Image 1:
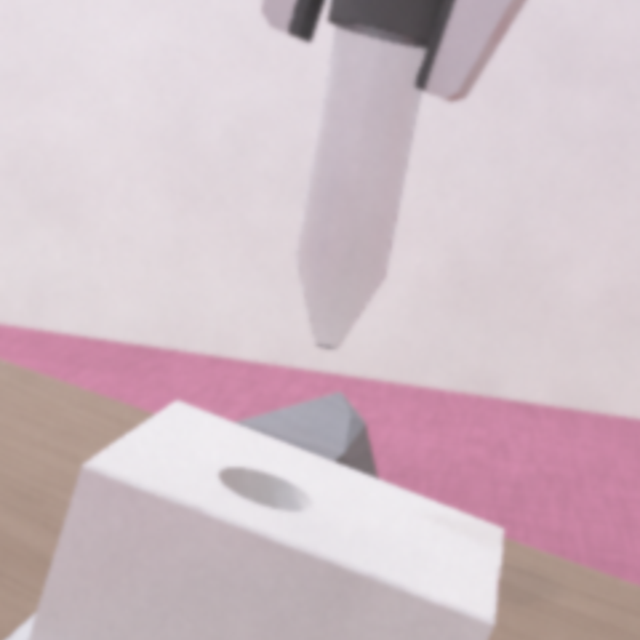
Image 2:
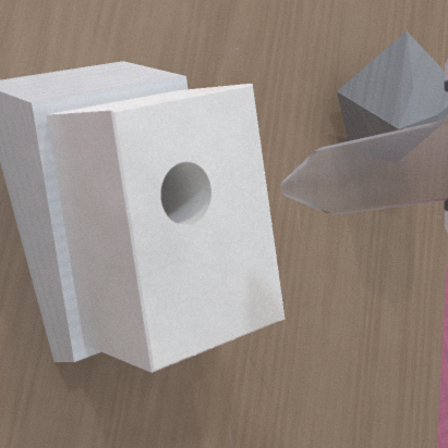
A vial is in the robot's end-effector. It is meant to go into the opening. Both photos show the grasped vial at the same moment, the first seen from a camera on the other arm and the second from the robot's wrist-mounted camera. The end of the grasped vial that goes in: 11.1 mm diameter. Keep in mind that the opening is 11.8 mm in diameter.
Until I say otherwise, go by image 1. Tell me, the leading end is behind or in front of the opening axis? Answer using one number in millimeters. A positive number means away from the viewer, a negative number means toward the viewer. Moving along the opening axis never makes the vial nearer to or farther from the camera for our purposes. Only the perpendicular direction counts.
8.5

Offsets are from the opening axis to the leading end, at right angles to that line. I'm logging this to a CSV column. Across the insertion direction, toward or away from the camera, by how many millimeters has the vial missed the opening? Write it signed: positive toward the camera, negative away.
-8.5

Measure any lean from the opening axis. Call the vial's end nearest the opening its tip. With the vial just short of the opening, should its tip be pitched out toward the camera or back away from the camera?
Back away from the camera

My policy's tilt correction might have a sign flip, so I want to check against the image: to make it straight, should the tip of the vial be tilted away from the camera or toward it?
The tip should be tilted away from the camera.

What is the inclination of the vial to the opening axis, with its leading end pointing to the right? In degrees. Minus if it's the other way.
9.1

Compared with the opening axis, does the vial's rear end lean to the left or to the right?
left
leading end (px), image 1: (326,346)
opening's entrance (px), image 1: (265,488)
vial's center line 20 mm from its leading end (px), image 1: (356,183)
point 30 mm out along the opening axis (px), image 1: (350,252)
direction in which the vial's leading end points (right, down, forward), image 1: [-0.22, 0.95, 0.23]
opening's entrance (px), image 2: (186,193)
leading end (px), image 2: (286,188)
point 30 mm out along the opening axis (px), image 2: (307,203)
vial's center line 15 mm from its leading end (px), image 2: (355,176)
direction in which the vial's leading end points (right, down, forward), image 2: [-0.52, 0.17, 0.84]
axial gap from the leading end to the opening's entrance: 17.0 mm
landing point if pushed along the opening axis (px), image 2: (221,184)
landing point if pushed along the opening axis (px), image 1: (281,470)
